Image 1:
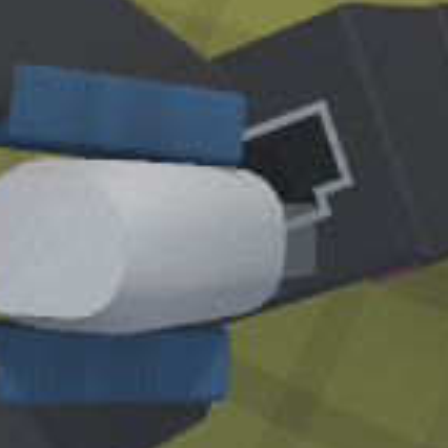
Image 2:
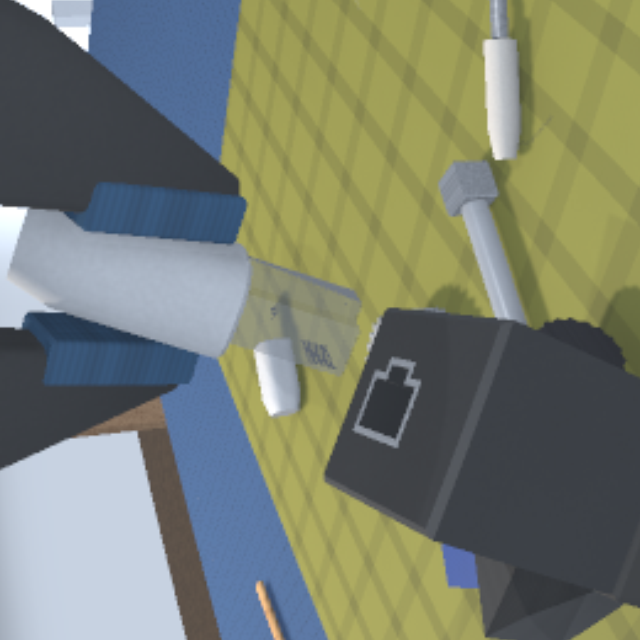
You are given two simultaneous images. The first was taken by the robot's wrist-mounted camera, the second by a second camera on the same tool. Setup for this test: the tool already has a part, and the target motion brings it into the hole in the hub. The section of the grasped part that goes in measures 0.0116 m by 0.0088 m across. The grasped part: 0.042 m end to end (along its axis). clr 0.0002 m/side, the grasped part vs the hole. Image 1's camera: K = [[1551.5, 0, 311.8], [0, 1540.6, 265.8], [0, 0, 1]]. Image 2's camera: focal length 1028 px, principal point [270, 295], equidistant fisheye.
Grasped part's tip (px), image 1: [258, 236]
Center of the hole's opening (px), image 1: [278, 164]
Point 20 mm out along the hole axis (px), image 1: [188, 181]
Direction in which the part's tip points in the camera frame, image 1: [0.32, -0.04, 0.95]
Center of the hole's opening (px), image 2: [385, 407]
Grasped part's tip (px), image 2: [343, 336]
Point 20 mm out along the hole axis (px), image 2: [250, 354]
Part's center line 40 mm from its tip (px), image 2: [38, 240]
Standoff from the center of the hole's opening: 9.3 mm
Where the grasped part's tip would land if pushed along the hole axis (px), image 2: [404, 360]
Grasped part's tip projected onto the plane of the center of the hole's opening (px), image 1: [297, 225]

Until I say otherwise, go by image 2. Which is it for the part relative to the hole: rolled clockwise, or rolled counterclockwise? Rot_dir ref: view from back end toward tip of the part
Clockwise

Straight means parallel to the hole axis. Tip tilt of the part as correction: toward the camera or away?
As correction, the tip should be tilted 5° away from the camera.

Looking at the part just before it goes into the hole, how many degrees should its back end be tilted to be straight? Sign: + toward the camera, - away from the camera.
+5°

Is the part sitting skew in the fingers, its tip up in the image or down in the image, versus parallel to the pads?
Down

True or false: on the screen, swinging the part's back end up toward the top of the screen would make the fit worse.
False

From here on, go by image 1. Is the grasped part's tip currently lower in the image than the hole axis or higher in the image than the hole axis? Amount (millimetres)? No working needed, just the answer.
Lower, 6.5 mm
